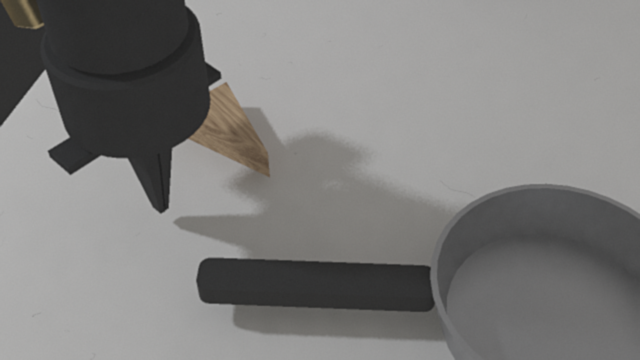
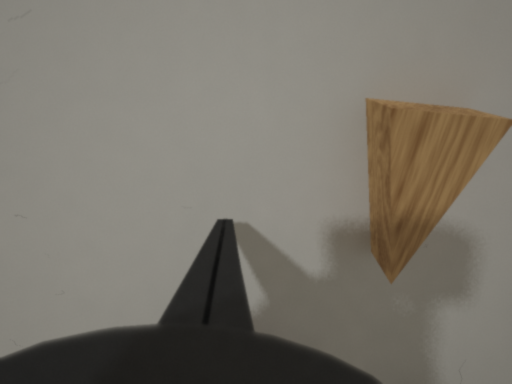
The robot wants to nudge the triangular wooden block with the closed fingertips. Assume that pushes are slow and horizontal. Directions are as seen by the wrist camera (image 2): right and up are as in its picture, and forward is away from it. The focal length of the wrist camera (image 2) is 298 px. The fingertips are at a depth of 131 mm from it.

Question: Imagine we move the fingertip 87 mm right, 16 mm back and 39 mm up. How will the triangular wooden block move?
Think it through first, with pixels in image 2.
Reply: The push goes from (225, 225) to (447, 127).
In image 2, it goes mostly right.
The center of mass is at (413, 170).
The push's line passes above the center of mass.
Pushing right, above the center of mass, turns it clockwise.
Answer: It slides, and turns clockwise by about 40° (seen from above).
